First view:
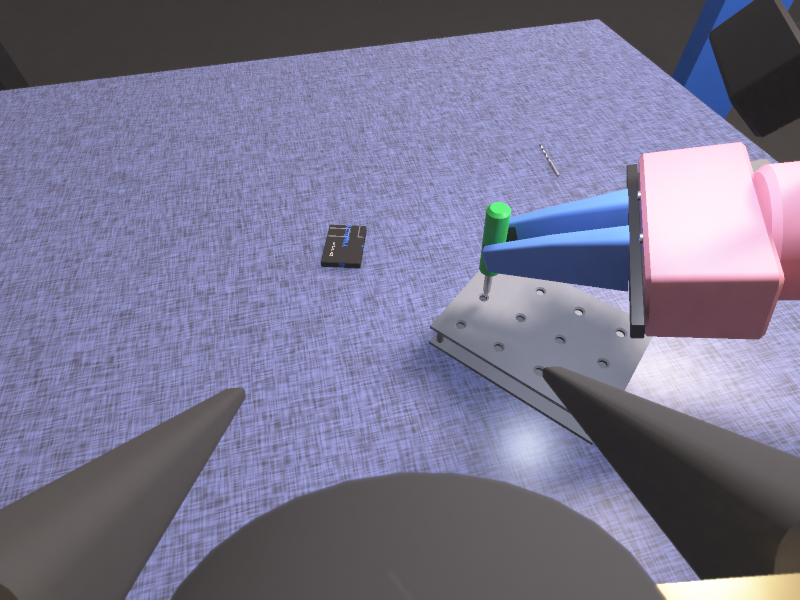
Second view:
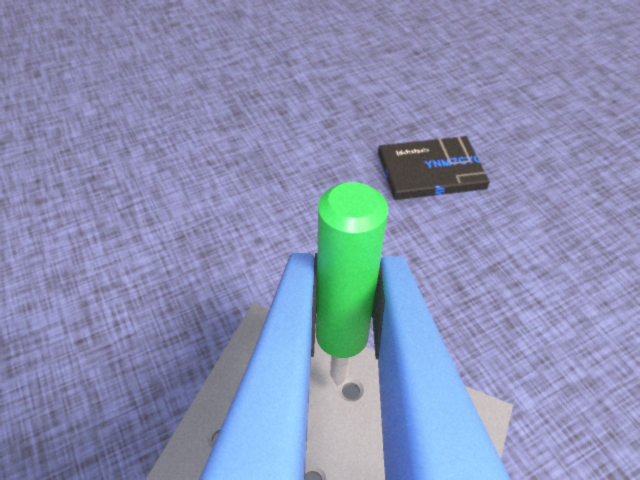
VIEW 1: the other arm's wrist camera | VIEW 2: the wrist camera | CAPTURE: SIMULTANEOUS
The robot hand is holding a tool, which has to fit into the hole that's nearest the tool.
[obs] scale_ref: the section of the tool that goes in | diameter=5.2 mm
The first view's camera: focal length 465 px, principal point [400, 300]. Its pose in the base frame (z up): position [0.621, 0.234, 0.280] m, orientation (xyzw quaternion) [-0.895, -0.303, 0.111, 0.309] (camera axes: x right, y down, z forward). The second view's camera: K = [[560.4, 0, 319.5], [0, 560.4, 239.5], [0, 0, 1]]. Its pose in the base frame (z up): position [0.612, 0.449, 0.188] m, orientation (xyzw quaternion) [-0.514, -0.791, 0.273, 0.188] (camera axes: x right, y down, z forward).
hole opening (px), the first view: [483, 297]
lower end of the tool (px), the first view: [485, 296]
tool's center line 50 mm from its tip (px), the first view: [493, 245]
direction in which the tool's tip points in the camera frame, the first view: [0.05, 0.63, 0.78]
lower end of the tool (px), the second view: [337, 385]
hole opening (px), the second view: [351, 389]
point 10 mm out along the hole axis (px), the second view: [353, 375]
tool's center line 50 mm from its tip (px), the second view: [346, 287]
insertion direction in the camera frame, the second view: [-0.02, 0.63, 0.78]
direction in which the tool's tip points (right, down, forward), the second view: [-0.01, 0.65, 0.76]
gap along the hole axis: 6.2 mm
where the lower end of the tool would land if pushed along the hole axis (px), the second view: [337, 393]
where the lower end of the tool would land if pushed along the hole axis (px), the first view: [484, 302]
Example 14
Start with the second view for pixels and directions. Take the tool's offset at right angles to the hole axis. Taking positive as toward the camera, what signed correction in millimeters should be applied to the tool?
-2.0 mm
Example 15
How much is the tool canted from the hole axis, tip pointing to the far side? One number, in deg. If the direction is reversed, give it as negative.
-2
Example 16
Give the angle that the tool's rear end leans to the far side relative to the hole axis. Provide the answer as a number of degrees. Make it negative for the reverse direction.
2
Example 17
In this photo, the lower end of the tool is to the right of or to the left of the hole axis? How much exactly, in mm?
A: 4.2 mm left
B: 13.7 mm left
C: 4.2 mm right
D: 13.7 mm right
A
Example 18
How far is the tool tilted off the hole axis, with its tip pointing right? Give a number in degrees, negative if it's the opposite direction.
0
